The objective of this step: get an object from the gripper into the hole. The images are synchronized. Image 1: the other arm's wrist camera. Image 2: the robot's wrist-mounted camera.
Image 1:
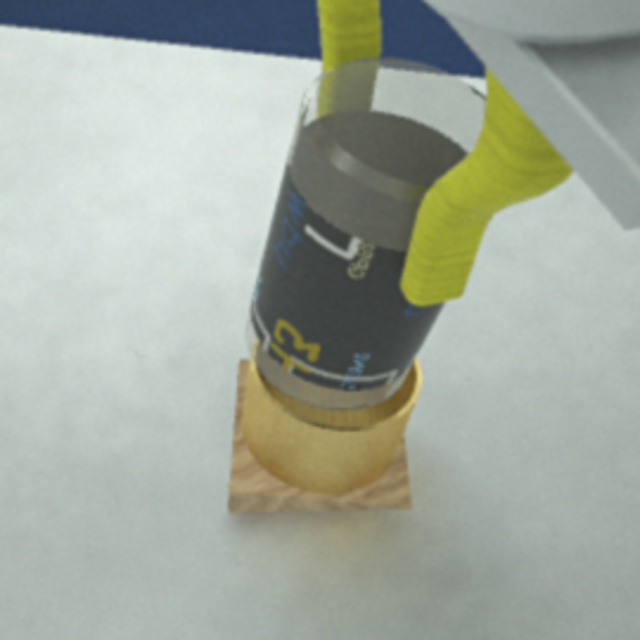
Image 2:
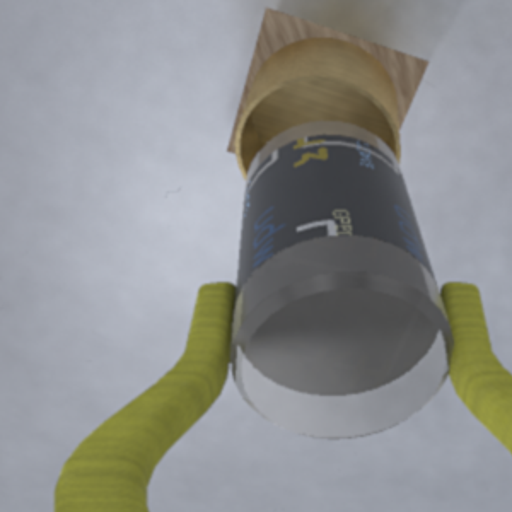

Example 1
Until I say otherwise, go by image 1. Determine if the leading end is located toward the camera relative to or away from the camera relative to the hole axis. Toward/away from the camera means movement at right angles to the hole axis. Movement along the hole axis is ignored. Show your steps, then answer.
Image 1: leading end at (326, 346), hole at (336, 363)
Image 2: leading end at (324, 189), hole at (317, 153)
Let g be the gap along the axis, d the offset away from image 1's camera, and s the offset to the right in image 1
s ≈ -3.5 mm
In image 1 it looks 3.6 mm out along the axis: 0.7 g + 0.71 d + 0.01 s = 3.6
In image 2 it looks 2.8 mm across the axis (right is positive): -0.93 d + 0.38 s = 2.8
Solving: g = 9.7 mm, d = -4.4 mm
Final answer: toward
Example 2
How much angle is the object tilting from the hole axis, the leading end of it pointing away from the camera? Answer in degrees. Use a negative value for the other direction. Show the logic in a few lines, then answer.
Leading end at (326, 346)
50 mm back along its center line: (389, 184)
If it were straight, that would be at (367, 167)
The difference has a component of 10.1 px toward the camera
At about 2.85 px/mm, that's 10.1 / 2.85 = 3.5 mm
Its back end leans asin(3.5 / 50) = 4° that way, so its leading end points away from the camera
Final answer: 4
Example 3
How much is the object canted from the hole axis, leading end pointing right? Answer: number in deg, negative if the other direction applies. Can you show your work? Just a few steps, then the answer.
Leading end at (326, 346)
50 mm back along its center line: (389, 184)
If it were straight, that would be at (367, 167)
The difference has a component of 25.2 px right
At about 5.15 px/mm, that's 25.2 / 5.15 = 4.9 mm
Its back end leans asin(4.9 / 50) = 6° that way, so its leading end points left
Final answer: -6
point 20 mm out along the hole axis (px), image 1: (350, 306)
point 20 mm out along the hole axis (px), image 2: (312, 194)
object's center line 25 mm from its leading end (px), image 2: (330, 244)
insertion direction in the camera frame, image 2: [0.03, -0.56, 0.83]
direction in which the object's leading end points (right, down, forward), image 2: [-0.08, -0.52, 0.85]
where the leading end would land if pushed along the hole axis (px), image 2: (326, 170)
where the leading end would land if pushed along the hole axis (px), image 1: (319, 372)
